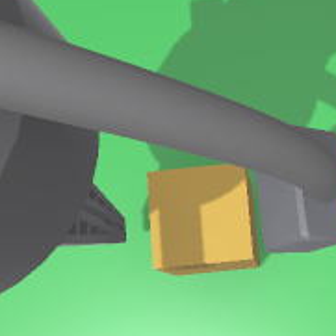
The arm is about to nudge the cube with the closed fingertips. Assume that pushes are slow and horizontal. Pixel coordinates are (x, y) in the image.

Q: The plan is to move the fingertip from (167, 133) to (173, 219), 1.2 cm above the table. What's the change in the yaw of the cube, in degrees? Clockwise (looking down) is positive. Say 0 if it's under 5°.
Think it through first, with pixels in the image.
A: In the image, it goes mostly down.
The center of mass is at (207, 223). Projected to the push's height, it's at (211, 226).
The push's line passes left of the center of mass.
Pushing down, left of the center of mass, turns it counterclockwise.
Answer: -34
